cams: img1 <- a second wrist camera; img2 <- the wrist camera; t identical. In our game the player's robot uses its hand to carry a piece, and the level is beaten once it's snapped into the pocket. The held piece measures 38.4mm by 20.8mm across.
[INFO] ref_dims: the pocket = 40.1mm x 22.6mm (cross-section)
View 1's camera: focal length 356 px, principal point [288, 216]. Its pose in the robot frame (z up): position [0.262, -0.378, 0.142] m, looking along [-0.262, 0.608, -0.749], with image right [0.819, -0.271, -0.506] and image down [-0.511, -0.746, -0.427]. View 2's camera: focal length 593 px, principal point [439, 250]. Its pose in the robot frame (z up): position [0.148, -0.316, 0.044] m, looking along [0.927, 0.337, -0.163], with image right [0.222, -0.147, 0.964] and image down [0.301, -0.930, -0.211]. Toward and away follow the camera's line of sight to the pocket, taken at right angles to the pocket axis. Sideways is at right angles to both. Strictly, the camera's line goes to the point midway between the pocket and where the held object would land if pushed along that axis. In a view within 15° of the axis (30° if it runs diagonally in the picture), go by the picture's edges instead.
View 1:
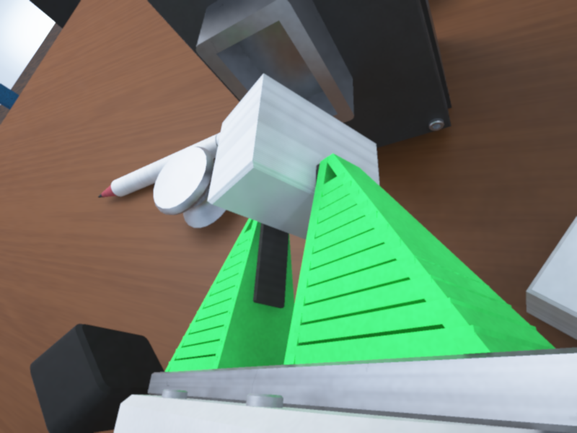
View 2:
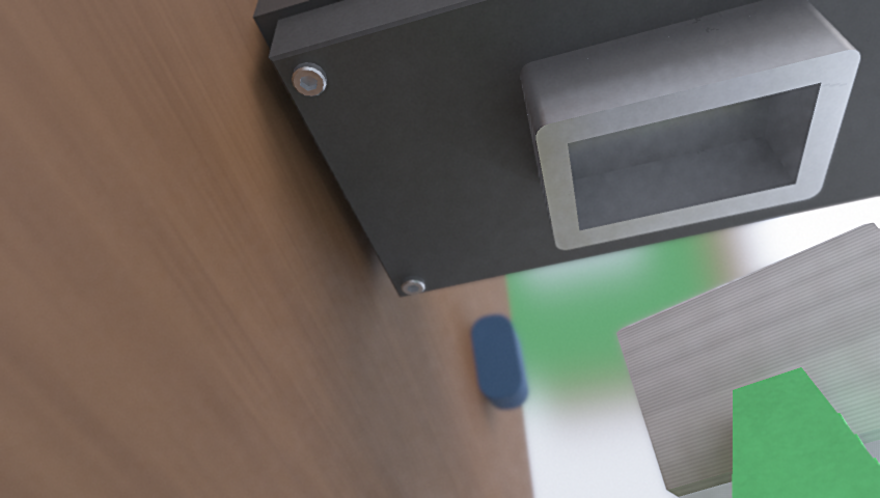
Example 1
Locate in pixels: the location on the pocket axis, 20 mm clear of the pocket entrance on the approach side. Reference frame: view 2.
[729, 249]
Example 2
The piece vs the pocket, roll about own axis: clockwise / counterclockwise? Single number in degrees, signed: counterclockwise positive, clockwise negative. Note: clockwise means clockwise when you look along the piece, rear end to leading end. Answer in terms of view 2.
23
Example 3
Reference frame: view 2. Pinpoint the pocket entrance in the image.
[687, 164]
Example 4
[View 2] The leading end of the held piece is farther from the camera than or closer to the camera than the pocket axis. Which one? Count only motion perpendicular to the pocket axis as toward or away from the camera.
Farther
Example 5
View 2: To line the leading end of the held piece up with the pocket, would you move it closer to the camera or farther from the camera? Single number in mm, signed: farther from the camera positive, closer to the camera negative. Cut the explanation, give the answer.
-9.9
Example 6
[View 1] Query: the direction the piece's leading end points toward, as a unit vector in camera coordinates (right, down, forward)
[0.05, -0.87, 0.49]
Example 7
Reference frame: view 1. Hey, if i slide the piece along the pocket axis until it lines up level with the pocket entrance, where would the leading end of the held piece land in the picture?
[304, 69]
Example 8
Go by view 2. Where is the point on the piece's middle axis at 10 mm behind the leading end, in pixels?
[778, 360]
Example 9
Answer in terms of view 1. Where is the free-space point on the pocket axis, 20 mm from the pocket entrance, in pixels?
[277, 133]
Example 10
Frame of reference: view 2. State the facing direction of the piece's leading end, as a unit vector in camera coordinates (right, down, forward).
[-0.07, -0.75, 0.65]
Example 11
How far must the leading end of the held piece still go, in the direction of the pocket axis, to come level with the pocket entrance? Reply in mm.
24.9 mm
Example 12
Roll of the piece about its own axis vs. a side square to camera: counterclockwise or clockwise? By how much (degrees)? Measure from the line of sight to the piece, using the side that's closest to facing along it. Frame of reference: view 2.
Counterclockwise, 4°
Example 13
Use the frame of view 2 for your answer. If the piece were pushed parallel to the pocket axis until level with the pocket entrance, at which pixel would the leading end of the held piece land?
[698, 199]
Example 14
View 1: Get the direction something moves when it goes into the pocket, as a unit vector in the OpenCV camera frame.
[0.06, -0.88, 0.47]
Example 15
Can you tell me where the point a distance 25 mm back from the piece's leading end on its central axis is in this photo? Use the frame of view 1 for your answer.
[297, 207]
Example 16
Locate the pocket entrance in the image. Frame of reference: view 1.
[281, 86]
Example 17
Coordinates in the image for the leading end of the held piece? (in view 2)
[750, 306]
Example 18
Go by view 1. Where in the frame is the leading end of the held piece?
[301, 131]
